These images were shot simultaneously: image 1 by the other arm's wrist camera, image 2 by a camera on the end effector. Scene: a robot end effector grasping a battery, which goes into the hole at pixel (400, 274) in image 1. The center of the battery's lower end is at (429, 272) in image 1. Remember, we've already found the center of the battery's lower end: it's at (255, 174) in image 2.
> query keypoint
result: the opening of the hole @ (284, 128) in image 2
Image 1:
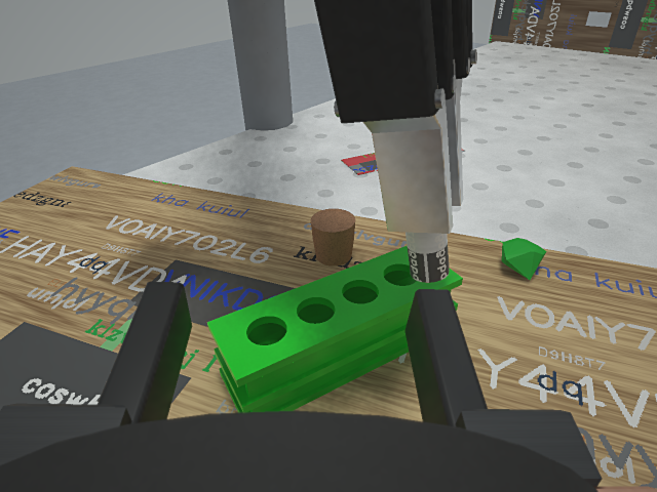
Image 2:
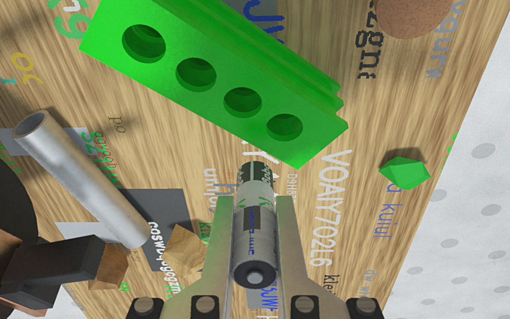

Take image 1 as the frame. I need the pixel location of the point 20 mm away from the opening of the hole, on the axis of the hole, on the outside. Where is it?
(404, 234)
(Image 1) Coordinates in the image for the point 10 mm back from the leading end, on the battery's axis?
(427, 249)
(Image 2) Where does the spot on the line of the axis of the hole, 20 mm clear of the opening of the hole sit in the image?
(285, 164)
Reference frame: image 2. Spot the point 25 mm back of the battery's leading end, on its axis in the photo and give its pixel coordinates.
(255, 218)
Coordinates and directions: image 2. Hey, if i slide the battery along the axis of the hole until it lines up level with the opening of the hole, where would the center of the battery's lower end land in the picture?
(255, 151)
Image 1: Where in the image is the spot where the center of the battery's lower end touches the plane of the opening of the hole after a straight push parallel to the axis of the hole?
(426, 299)
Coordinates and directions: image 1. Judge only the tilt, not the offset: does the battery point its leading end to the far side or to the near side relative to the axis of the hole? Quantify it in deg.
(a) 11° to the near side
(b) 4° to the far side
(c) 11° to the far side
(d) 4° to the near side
d
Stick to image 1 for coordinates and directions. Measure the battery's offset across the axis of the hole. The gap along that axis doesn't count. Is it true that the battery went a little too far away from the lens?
No
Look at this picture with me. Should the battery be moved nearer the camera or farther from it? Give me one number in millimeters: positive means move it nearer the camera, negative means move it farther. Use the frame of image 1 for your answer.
-14 mm
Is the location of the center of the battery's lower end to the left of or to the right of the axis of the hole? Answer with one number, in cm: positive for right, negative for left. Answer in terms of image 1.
1.1
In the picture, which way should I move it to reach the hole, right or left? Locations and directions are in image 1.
left
